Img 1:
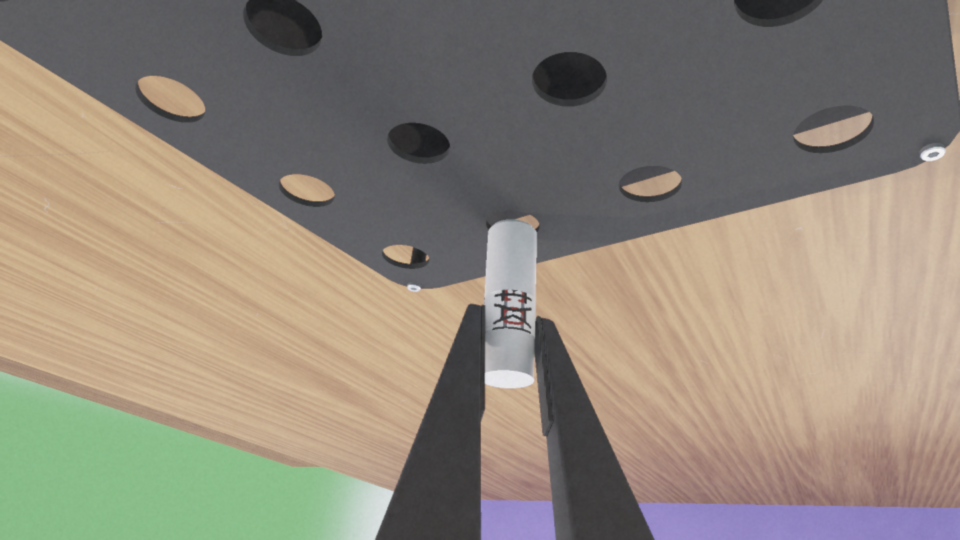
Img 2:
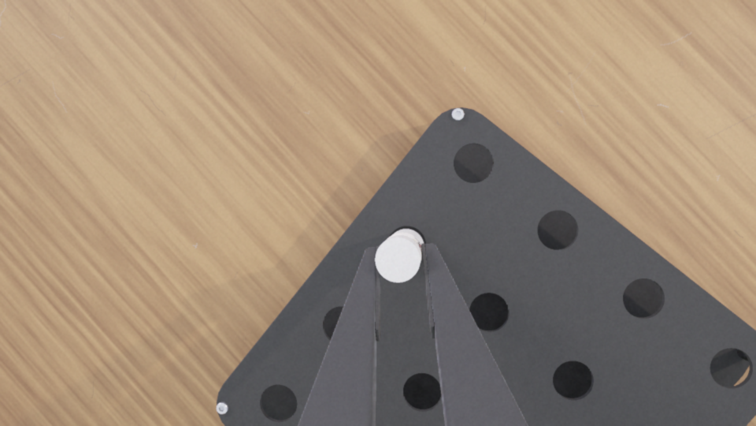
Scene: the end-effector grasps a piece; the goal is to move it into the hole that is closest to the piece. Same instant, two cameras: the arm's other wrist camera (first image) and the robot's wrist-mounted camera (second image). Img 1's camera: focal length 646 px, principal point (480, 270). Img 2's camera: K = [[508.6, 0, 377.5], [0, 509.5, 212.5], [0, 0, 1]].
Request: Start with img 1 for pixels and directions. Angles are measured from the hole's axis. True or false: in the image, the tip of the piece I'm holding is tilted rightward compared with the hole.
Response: False
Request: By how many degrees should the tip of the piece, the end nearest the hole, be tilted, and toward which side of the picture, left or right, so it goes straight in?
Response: 2° to the right
